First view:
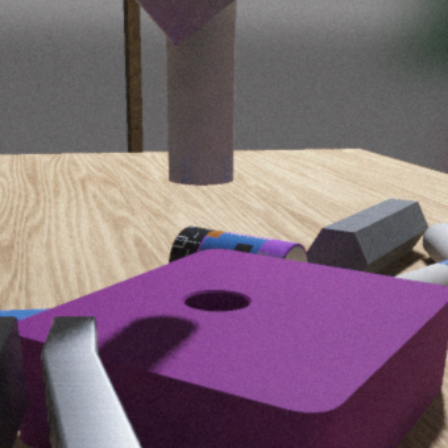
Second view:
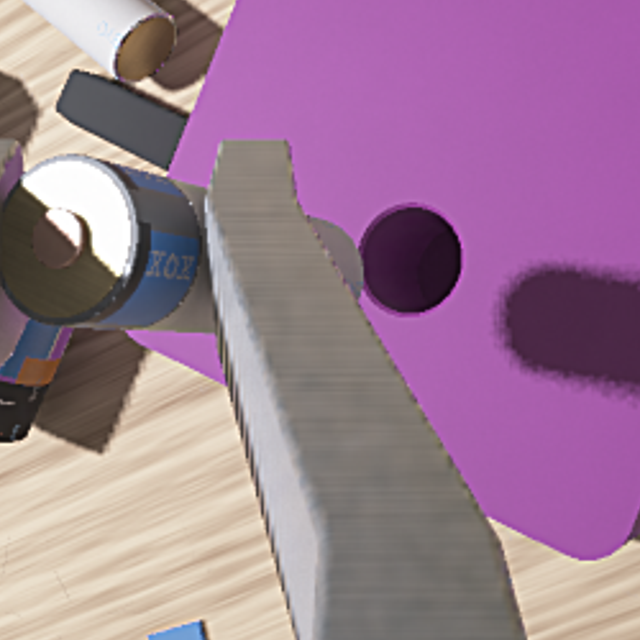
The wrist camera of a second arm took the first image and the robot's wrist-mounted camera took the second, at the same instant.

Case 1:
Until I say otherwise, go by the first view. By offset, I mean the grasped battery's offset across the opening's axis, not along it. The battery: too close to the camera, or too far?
Too far

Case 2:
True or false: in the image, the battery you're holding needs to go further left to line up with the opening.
False
